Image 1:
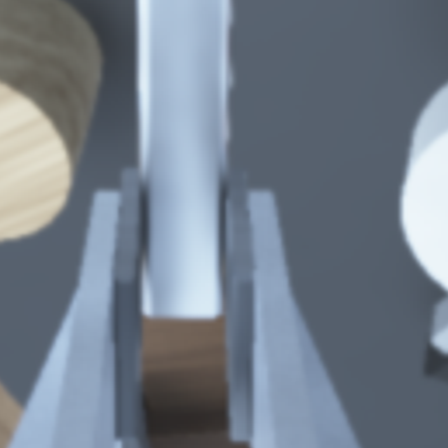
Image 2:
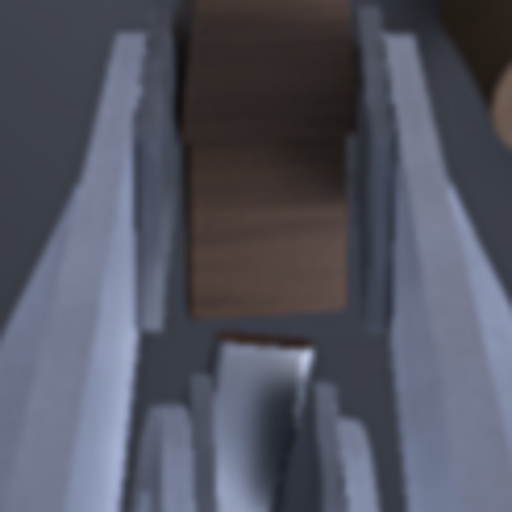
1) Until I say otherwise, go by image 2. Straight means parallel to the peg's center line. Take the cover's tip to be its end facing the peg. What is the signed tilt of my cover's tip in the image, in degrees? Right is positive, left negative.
10°
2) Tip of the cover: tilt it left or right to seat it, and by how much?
Left by 10°
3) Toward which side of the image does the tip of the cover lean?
Right
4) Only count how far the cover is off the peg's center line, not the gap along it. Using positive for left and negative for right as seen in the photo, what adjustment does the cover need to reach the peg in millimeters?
-1 mm
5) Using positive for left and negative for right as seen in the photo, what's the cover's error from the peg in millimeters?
+1 mm
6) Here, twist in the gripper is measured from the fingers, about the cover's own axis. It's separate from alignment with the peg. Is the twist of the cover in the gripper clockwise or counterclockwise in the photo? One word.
counterclockwise
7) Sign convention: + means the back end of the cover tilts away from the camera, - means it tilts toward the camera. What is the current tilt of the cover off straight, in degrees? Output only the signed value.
-2
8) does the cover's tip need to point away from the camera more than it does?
no
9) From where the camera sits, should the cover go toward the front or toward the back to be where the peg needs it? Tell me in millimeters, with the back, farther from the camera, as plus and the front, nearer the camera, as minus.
-6 mm
